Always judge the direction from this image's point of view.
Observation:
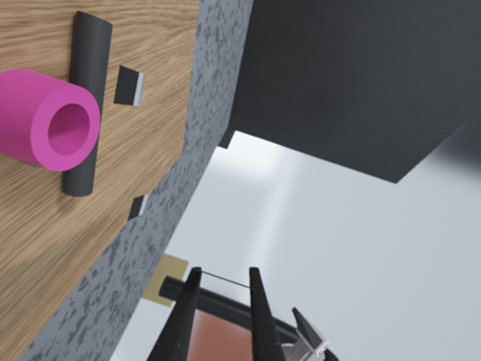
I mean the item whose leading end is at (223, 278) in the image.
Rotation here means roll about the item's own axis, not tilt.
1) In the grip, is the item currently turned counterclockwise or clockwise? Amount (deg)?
clockwise, 17°

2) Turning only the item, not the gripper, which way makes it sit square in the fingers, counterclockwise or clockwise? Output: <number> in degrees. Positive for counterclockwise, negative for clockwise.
17
